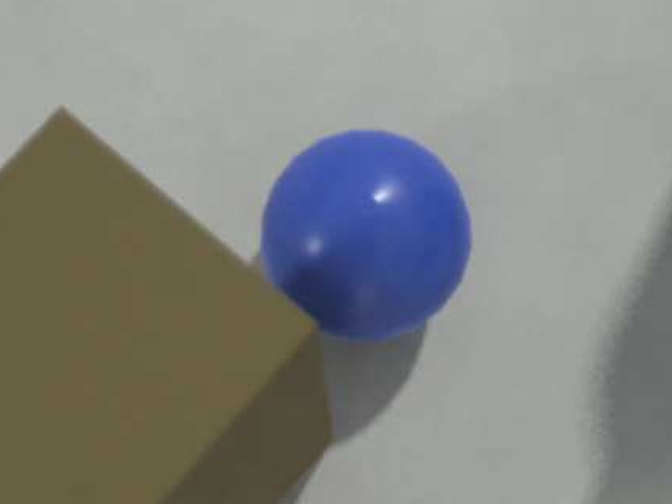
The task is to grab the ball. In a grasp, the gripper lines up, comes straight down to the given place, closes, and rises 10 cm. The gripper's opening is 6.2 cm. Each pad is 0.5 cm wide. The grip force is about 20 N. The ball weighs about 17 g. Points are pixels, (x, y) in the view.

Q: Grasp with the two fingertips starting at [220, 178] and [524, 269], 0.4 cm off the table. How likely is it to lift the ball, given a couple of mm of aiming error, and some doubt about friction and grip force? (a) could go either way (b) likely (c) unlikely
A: b
